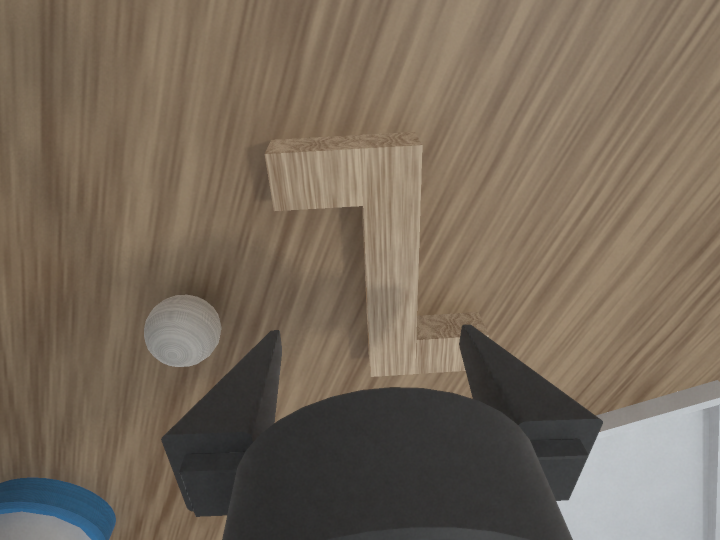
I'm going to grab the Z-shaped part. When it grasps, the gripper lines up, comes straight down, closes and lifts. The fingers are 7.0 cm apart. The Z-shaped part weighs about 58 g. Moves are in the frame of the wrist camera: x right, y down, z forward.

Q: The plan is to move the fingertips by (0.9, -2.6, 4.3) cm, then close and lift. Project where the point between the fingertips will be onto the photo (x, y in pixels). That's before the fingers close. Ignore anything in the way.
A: (386, 269)

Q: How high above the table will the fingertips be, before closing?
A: 1.0 cm

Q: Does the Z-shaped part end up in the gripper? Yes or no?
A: Yes
